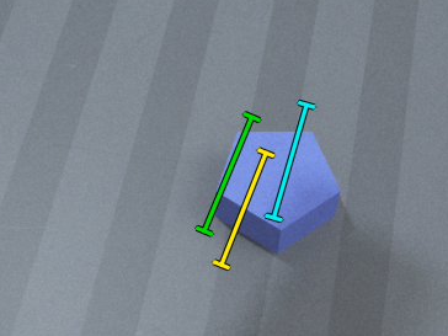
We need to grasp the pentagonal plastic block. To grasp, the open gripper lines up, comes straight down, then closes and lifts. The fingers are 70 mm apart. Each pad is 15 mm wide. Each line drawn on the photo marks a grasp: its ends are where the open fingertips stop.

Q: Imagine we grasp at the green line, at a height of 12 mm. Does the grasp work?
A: Yes.
